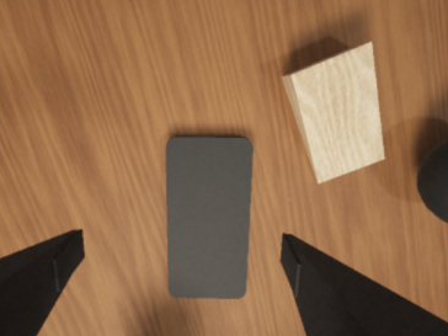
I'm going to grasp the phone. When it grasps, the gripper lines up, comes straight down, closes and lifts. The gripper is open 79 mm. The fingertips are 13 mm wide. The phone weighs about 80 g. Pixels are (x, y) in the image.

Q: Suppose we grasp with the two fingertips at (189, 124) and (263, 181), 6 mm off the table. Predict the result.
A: It slips out as the fingers close.
